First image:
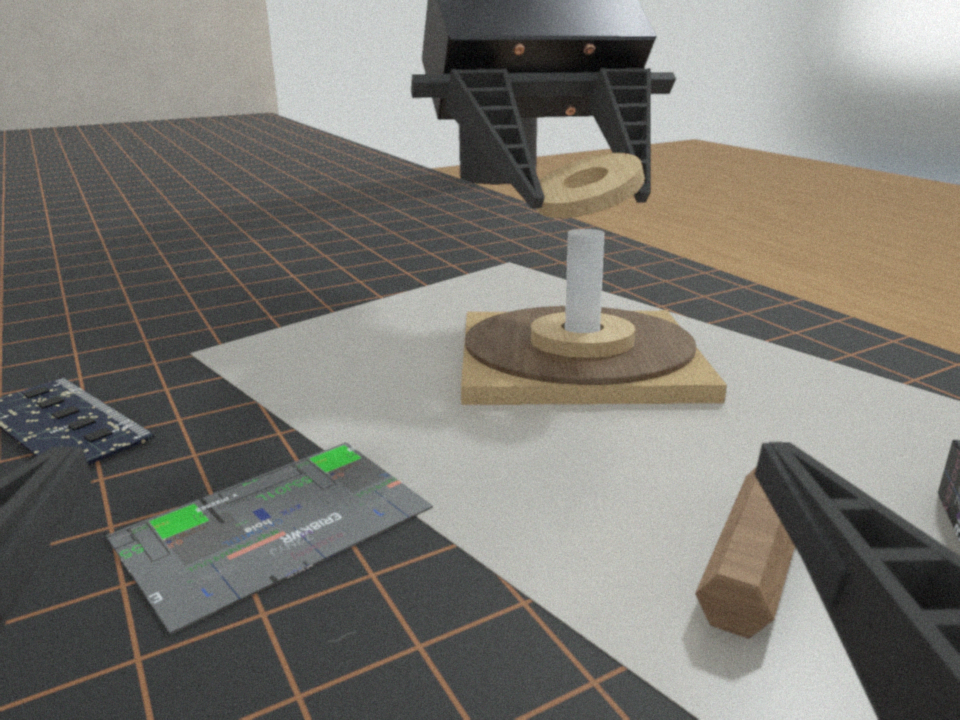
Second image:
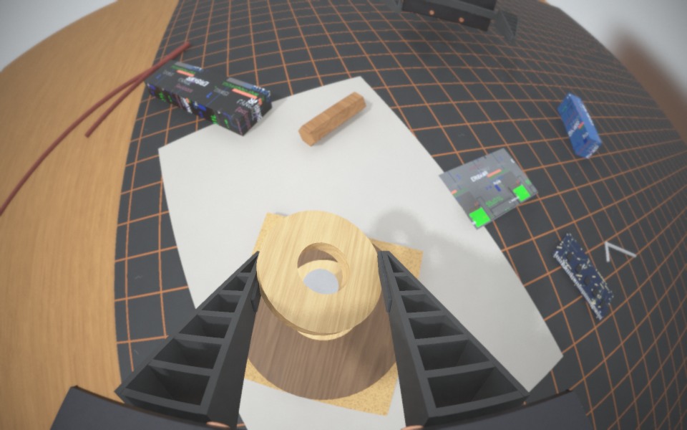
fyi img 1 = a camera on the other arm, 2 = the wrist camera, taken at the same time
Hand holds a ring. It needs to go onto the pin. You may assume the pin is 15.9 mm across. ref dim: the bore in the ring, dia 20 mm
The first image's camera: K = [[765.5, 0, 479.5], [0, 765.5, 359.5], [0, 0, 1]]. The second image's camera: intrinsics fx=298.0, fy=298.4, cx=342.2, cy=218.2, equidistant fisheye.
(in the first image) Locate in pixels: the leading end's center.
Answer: (589, 192)

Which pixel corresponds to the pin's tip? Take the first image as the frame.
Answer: (586, 232)

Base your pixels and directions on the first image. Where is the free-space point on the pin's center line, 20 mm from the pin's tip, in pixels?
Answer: (587, 186)

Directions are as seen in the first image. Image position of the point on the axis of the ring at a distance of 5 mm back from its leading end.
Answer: (586, 181)

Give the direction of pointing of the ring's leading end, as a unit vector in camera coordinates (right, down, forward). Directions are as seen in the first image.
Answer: [0.31, 0.80, 0.51]

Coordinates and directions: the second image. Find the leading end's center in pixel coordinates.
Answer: (318, 273)

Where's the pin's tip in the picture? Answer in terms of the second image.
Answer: (320, 286)

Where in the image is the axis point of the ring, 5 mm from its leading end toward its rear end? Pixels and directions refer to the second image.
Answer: (322, 269)

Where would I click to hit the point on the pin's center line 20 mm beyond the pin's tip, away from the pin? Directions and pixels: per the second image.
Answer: (318, 277)

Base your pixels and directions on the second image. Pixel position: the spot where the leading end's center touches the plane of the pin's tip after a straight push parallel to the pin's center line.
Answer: (320, 282)

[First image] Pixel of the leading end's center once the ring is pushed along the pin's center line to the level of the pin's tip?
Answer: (587, 233)

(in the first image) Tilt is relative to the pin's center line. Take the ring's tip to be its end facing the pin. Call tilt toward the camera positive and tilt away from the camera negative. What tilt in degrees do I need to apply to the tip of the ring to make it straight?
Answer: +14°

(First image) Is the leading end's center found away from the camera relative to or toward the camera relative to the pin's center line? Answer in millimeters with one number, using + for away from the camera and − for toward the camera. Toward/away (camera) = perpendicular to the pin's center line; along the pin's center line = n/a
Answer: -2

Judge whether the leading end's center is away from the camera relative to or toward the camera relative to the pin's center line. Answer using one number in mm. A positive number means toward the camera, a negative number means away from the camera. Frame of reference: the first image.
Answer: +2

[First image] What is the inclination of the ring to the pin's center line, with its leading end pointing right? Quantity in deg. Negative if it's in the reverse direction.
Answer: +16

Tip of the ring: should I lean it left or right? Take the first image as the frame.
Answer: Left.

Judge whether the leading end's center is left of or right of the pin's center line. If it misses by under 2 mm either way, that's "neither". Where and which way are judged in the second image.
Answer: neither
